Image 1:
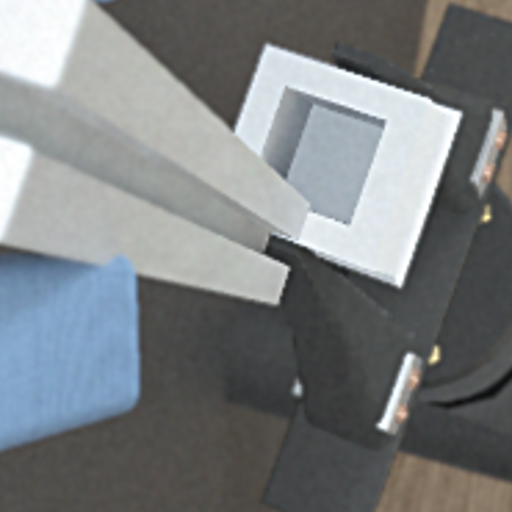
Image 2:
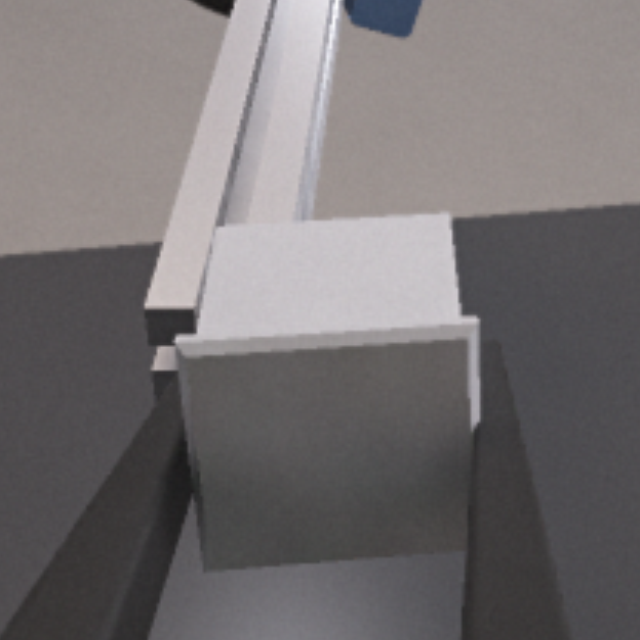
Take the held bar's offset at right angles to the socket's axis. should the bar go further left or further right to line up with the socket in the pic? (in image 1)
further right
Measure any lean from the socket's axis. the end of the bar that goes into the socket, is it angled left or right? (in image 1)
left
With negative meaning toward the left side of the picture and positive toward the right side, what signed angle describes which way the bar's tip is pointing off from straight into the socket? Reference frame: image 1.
-6°
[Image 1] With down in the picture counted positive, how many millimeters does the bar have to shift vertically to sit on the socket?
-11.7 mm
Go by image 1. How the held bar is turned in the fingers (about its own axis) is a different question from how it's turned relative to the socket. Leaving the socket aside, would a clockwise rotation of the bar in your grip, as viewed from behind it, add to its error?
Yes
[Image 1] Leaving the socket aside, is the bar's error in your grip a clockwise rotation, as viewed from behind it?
Yes
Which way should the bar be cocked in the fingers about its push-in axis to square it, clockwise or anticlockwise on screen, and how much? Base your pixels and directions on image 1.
anticlockwise, 20°
